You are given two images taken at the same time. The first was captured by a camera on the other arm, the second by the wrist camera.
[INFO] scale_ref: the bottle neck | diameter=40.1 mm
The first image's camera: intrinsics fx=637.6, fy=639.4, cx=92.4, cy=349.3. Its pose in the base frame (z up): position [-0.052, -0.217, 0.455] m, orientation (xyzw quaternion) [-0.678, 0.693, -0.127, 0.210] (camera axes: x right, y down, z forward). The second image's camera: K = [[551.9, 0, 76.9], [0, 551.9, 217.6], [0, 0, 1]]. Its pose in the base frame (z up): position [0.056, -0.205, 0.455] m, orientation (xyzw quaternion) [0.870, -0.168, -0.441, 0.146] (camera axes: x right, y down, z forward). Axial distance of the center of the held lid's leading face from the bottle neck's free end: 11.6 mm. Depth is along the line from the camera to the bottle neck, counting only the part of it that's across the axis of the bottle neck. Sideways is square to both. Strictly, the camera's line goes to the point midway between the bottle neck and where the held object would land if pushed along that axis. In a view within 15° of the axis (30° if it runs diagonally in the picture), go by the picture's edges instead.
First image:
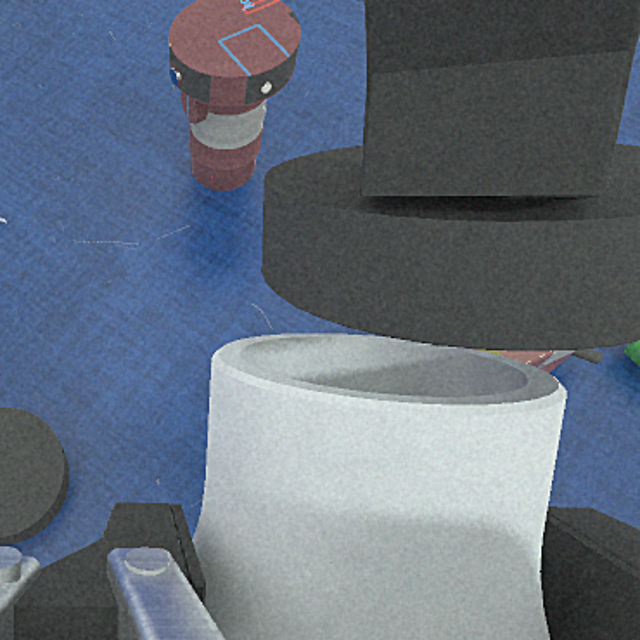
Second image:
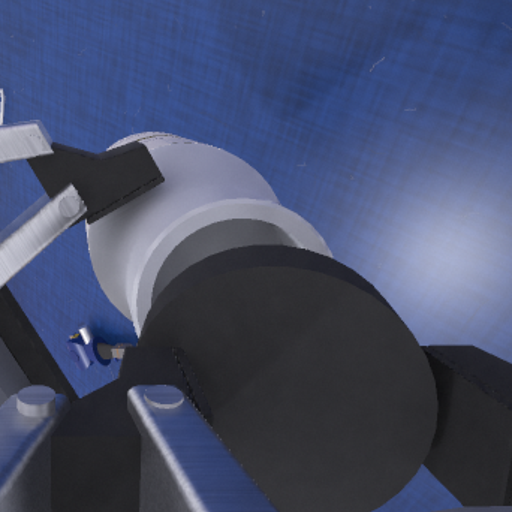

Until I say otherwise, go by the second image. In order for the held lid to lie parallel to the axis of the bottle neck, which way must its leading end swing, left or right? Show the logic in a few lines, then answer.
Leading end at [266, 367]
10 mm back along its center line: [271, 398]
If it were straight, that would be at [288, 397]
The difference has a component of 16.0 px left
At about 6.39 px/mm, that's 16.0 / 6.39 = 2.5 mm
Its rear end leans asin(2.5 / 10) = 14° that way, so its leading end points right
Answer: Left

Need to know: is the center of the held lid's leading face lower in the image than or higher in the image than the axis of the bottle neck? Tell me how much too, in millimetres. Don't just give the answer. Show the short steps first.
Leading end at [266, 367], bottle neck at [236, 302]
Gap along the axis ≈ 11.6 mm
Pushed straight on, it lands at [245, 339]
Its miss has a component of 37.5 px down in the image
Scale that way ≈ 4.9 px/mm
Offset = 37.5 / 4.9 = 7.7 mm
Answer: 7.7 mm lower

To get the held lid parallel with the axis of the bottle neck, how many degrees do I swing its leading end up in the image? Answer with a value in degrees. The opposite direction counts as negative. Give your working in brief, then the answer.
Leading end at [266, 367]
10 mm back along its center line: [271, 398]
If it were straight, that would be at [288, 397]
The difference has a component of 1.9 px down in the image
At about 5.88 px/mm, that's 1.9 / 5.88 = 0.3 mm
Its rear end leans asin(0.3 / 10) = 2° that way, so its leading end points up in the image
Answer: -2
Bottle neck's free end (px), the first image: [372, 360]
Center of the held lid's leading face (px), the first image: [453, 271]
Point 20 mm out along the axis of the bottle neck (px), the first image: [389, 198]
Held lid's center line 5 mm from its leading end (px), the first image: [460, 230]
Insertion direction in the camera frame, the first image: [-0.01, 0.98, 0.21]
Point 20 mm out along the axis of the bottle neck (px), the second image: [274, 347]
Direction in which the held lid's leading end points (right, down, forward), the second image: [0.24, -0.23, 0.94]
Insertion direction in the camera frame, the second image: [-0.01, -0.20, 0.98]
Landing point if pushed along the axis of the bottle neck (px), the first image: [441, 365]
